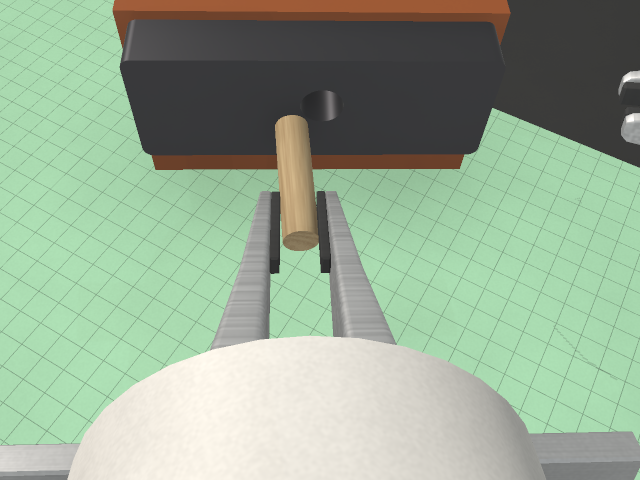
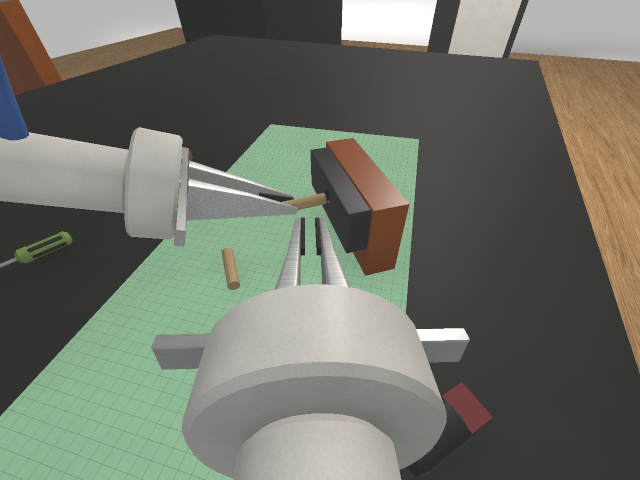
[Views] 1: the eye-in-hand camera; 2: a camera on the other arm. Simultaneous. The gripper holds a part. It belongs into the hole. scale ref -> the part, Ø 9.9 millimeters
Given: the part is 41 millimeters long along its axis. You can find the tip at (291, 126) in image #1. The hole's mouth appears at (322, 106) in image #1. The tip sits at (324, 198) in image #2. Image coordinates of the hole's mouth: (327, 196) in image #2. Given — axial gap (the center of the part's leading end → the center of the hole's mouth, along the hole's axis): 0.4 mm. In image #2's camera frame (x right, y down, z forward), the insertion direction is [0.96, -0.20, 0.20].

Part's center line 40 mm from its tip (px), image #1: (300, 238)
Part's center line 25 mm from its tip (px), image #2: (297, 204)
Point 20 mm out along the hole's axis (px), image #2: (305, 200)
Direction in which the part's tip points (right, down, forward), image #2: [0.94, -0.24, 0.24]
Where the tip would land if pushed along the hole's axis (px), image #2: (324, 198)
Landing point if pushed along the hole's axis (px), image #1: (291, 125)

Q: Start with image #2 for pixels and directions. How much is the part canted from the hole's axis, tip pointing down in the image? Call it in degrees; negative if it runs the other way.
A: -2

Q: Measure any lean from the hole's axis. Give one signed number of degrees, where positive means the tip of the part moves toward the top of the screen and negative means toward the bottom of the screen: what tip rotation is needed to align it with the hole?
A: -2

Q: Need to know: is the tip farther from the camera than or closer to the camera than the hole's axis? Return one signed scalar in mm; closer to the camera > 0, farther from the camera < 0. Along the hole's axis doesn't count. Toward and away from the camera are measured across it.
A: -12

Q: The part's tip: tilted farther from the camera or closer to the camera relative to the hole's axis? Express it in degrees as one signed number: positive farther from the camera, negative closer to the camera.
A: 2

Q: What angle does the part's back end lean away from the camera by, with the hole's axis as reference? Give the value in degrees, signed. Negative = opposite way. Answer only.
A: -2

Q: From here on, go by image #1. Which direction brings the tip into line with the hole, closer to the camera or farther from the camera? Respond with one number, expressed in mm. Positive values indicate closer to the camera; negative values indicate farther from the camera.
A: 8

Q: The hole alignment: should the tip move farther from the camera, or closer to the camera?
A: Closer
